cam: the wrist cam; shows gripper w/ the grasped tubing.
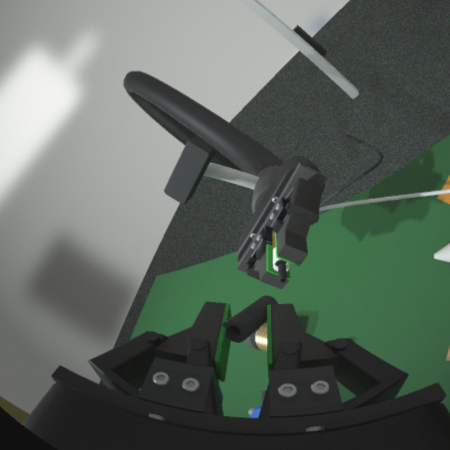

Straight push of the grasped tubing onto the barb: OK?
Not yet. Tilt the grasped tubing's rear end 22° right and 22° farther from the camera, pivoting on its leading end. Shift the grasped tubing 7 mm right and 2 mm farther from the camera. Then guide it straight on.
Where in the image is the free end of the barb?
(283, 280)
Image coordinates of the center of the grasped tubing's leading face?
(268, 304)
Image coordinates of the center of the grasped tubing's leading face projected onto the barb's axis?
(285, 307)
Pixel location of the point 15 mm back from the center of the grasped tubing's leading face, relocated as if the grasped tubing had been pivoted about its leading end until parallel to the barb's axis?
(268, 328)
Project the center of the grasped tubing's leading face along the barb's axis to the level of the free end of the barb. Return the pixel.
(268, 277)
